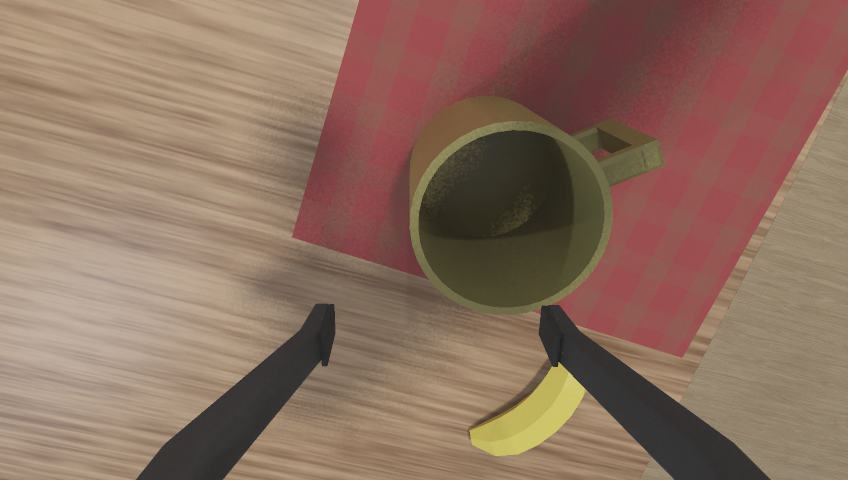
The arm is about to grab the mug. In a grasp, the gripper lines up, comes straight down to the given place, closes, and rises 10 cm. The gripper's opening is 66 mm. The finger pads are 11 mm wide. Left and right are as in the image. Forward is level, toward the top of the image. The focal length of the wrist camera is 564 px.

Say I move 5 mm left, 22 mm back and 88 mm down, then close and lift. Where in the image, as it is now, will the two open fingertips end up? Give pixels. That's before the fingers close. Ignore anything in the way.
[350, 272] and [487, 273]

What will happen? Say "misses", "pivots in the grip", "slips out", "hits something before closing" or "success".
hits something before closing
